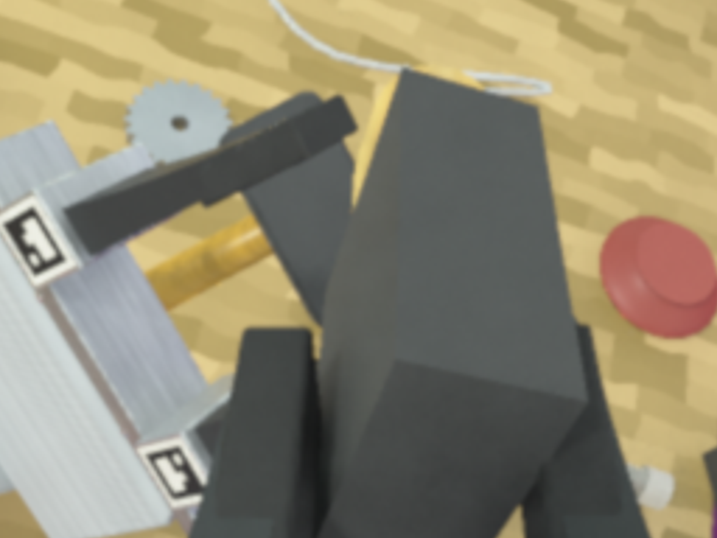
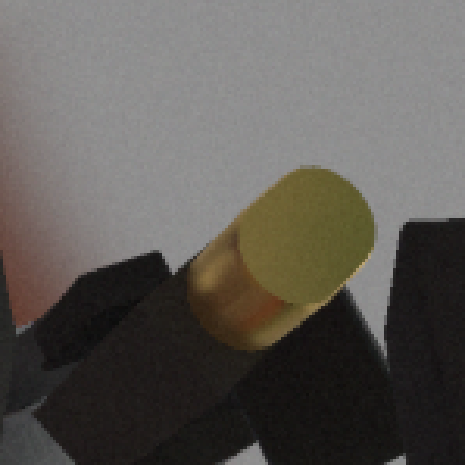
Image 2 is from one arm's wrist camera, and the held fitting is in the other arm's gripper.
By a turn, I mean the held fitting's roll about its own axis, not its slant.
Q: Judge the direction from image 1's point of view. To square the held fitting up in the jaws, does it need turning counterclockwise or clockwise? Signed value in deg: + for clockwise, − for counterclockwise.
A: -18
